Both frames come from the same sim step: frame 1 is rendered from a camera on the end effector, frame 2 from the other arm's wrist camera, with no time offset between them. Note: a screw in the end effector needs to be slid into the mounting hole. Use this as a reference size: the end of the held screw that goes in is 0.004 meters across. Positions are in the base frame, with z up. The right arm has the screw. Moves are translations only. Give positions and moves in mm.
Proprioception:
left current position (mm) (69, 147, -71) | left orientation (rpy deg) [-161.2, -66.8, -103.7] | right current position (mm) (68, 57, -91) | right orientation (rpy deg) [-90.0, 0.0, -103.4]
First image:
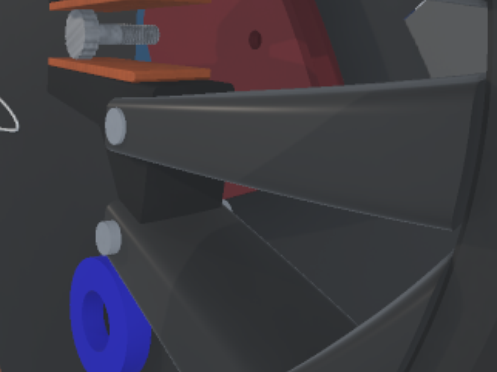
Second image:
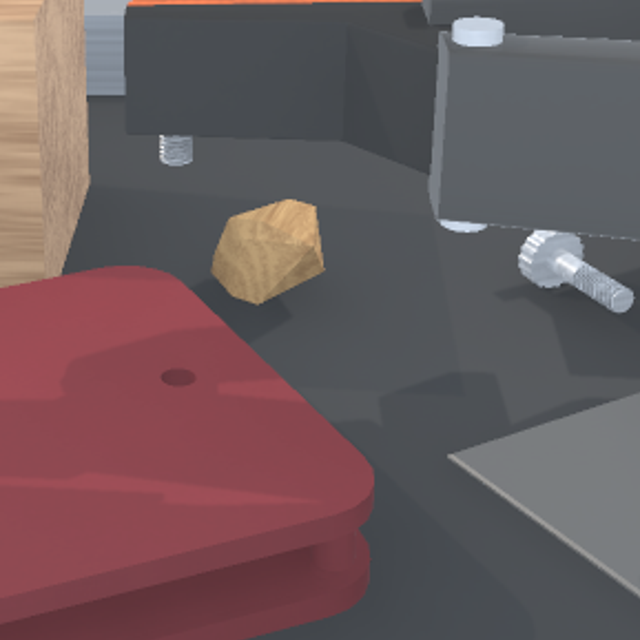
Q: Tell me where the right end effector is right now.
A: (68, 57, -91)
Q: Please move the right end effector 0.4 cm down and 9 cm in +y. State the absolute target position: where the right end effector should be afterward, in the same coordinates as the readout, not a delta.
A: (68, 147, -95)
